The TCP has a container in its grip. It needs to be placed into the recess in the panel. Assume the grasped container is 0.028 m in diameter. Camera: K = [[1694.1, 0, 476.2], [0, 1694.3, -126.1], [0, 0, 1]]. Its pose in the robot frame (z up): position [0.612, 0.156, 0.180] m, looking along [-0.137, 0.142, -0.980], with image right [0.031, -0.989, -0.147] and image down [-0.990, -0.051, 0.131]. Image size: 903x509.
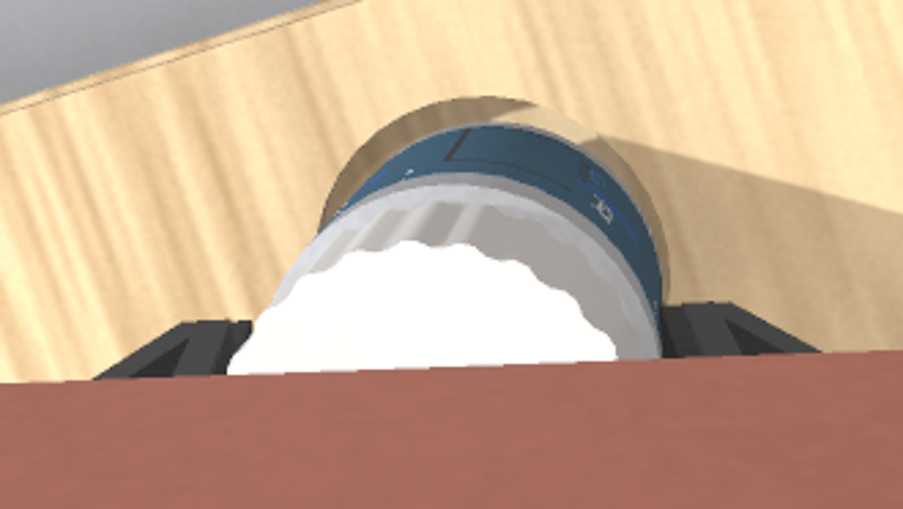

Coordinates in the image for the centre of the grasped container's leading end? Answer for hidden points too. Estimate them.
(497, 281)

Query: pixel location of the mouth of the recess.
(490, 270)

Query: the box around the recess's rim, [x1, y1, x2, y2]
[315, 97, 669, 439]

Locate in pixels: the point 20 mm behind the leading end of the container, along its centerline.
(472, 347)

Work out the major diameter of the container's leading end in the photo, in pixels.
282 px

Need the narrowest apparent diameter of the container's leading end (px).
273 px

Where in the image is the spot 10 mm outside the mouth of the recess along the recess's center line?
(473, 314)

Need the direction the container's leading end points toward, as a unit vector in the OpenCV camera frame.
[0.11, -0.01, 0.99]

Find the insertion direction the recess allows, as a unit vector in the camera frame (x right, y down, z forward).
[0.15, -0.13, 0.98]

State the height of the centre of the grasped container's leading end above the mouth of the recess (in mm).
5 mm

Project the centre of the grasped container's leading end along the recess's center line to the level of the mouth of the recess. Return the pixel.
(504, 262)

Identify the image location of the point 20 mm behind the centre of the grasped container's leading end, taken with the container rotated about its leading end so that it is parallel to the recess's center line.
(461, 380)

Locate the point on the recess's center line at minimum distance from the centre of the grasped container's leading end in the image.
(482, 289)

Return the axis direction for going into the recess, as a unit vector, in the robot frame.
[0.00, 0.00, -1.00]

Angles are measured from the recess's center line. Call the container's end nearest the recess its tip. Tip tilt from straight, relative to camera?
8° away from the camera.

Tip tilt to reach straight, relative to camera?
8° toward the camera.

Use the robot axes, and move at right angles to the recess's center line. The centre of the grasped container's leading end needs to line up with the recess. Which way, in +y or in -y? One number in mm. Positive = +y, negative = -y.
1

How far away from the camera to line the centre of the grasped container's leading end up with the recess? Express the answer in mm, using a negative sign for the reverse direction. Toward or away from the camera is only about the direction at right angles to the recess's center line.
1

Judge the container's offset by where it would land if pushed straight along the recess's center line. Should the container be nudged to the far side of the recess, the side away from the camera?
Yes

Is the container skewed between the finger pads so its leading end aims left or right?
right

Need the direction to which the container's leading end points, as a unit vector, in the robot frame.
[-0.13, 0.04, -0.99]

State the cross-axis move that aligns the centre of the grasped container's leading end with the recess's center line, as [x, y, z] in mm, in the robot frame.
[-0.9, 1.3, 0.0]
